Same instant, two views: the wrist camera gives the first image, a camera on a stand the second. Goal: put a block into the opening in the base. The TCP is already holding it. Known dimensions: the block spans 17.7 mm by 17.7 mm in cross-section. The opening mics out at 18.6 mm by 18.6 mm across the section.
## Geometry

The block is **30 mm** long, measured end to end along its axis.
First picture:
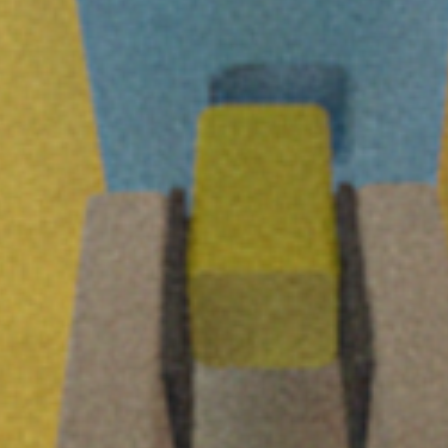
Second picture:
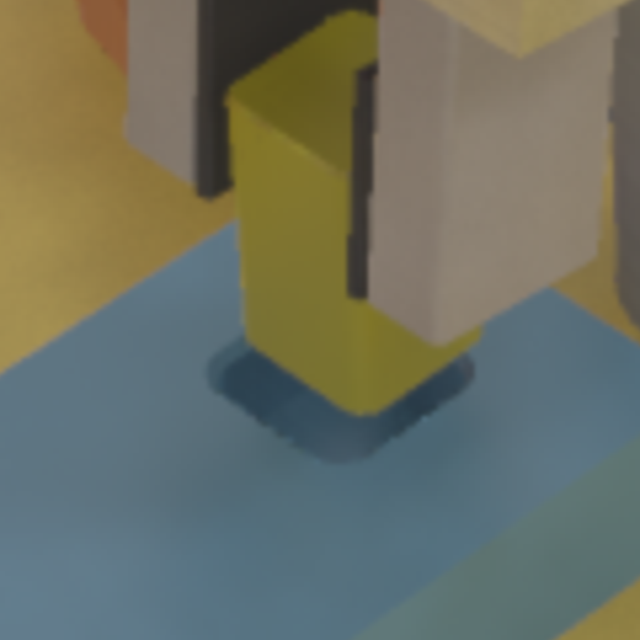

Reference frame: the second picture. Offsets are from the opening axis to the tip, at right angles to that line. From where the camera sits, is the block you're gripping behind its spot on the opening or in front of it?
In front
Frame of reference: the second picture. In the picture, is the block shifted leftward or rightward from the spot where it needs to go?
It's shifted rightward.
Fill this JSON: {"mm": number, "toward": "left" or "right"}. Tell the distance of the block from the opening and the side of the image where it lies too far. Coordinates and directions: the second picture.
{"mm": 2.5, "toward": "right"}
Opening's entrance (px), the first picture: [282, 120]
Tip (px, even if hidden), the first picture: [263, 152]
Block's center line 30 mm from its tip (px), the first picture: [264, 320]
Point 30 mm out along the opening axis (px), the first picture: [292, 280]
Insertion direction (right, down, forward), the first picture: [-0.02, -0.60, 0.80]
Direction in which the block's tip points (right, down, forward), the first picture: [0.01, -0.58, 0.81]
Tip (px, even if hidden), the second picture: [364, 334]
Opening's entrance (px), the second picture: [340, 371]
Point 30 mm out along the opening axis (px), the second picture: [327, 126]
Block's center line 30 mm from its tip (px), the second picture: [352, 93]
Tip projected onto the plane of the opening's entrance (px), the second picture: [366, 381]
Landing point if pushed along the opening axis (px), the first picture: [262, 124]
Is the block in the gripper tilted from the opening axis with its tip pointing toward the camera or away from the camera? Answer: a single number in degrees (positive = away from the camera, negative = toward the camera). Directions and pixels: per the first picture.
1
